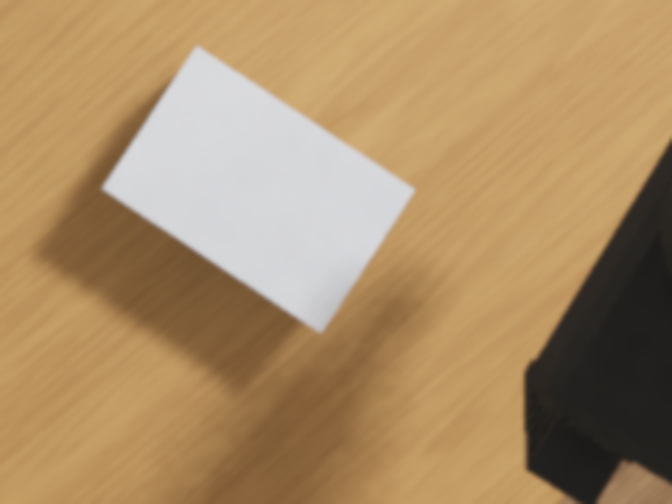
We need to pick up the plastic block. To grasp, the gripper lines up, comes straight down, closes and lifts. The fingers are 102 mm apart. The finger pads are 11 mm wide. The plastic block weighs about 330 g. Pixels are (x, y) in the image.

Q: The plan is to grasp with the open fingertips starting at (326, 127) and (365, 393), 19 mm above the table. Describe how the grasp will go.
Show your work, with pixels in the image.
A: Way in: a finger hits the plastic block at (317, 125).
Answer: A finger hits the plastic block on the way in.
